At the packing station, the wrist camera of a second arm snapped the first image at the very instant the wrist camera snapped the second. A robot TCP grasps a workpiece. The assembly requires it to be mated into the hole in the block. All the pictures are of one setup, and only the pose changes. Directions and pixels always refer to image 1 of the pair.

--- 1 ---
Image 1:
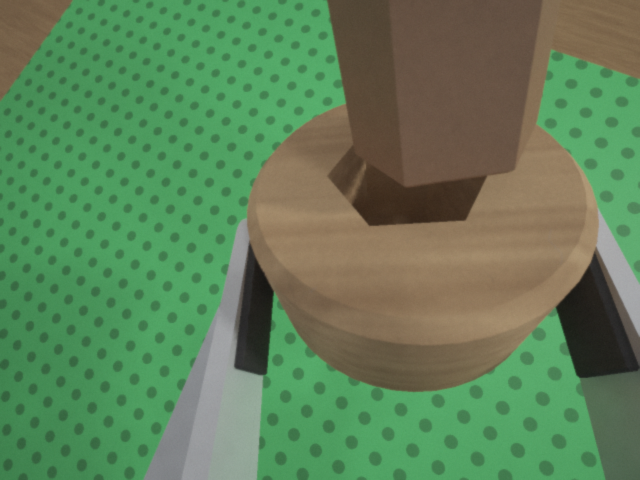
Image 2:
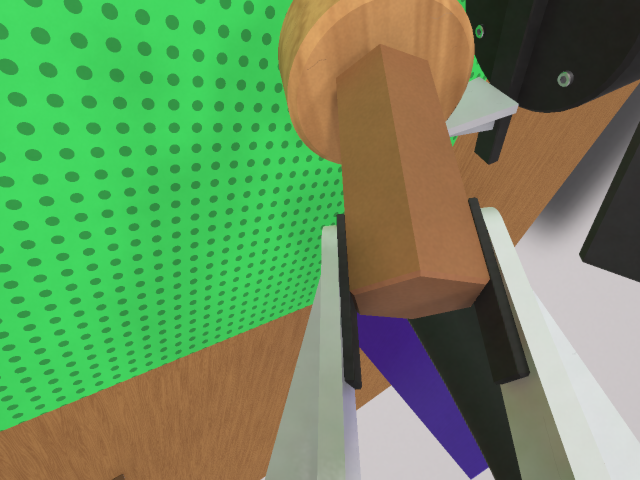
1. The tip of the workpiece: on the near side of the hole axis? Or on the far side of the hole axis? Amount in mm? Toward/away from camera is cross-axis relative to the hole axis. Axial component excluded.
Far side, 1.4 mm

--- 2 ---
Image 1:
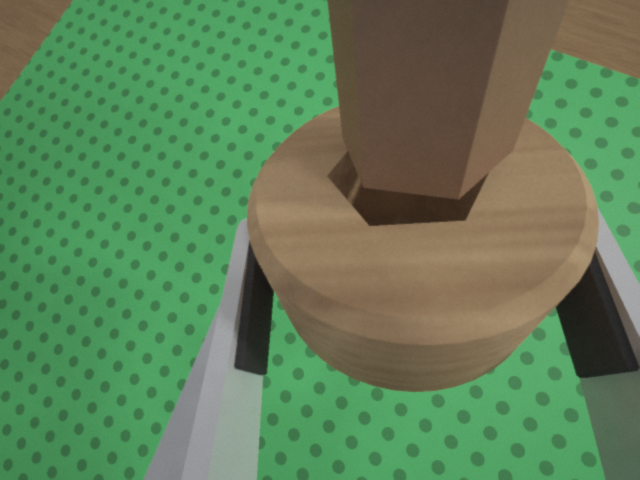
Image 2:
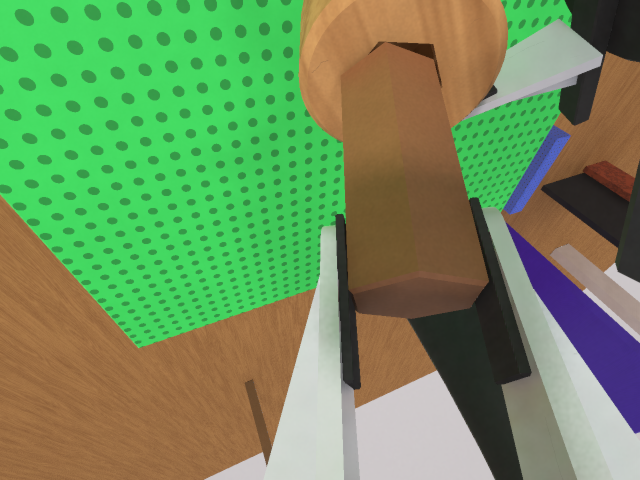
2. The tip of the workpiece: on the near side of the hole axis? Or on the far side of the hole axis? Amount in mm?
Far side, 2.3 mm
